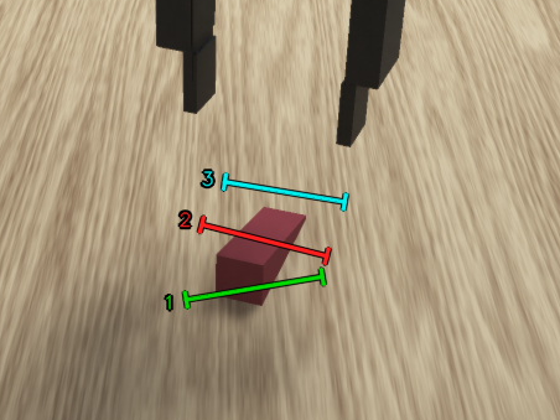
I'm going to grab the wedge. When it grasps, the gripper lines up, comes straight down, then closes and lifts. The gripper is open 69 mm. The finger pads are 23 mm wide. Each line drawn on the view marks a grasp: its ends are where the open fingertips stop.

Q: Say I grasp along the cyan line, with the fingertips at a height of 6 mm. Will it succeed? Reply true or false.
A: false
